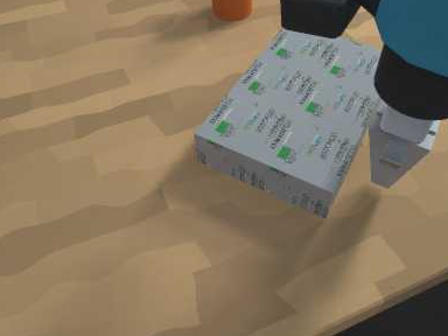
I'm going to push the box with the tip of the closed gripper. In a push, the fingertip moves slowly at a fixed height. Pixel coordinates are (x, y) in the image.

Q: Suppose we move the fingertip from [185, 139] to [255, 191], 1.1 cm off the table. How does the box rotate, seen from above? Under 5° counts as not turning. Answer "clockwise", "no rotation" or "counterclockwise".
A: counterclockwise
